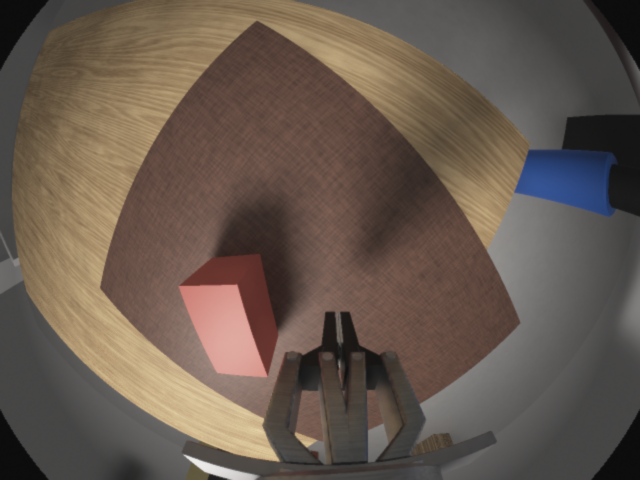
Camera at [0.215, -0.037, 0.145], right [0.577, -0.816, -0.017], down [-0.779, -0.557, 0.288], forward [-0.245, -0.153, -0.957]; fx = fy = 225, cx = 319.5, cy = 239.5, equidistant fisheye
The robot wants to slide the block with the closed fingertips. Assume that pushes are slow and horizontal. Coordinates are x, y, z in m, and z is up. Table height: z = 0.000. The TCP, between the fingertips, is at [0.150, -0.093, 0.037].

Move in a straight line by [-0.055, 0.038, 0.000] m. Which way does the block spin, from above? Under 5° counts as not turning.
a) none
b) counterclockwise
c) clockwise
c

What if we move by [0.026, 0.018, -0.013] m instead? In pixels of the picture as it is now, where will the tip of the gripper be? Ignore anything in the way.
[338, 268]
